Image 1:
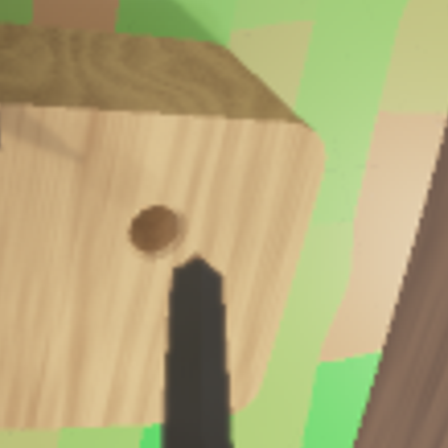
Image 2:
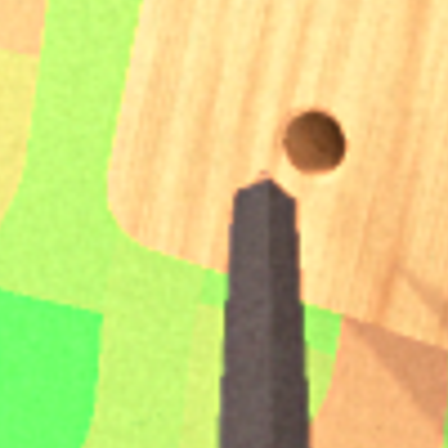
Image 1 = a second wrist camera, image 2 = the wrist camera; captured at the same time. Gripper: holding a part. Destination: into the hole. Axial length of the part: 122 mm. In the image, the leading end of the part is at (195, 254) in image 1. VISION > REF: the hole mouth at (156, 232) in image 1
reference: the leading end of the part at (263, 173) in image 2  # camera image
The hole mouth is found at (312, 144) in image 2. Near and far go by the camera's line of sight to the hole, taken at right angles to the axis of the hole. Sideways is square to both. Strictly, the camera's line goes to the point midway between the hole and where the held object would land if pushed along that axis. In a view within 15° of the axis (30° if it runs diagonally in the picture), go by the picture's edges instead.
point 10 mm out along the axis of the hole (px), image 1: (172, 257)
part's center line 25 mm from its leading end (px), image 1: (195, 308)
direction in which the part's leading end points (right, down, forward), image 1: [0.00, -0.27, 0.96]
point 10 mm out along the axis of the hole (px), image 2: (292, 155)
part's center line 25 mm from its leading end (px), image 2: (263, 242)
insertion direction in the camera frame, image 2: [0.34, -0.08, 0.94]
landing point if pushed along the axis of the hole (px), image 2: (292, 157)
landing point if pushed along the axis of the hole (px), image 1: (172, 219)
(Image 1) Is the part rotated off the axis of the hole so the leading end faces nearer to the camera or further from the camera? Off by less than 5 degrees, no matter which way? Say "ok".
further
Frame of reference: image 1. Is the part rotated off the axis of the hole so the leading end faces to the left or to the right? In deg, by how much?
right, 12 degrees
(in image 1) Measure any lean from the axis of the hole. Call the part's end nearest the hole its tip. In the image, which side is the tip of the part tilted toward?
Right
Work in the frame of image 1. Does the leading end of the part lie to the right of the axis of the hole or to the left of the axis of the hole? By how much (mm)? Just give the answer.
right, 4.2 mm
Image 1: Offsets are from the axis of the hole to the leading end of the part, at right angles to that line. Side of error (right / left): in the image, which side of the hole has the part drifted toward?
Right
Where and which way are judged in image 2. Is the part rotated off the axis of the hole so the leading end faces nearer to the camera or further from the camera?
further
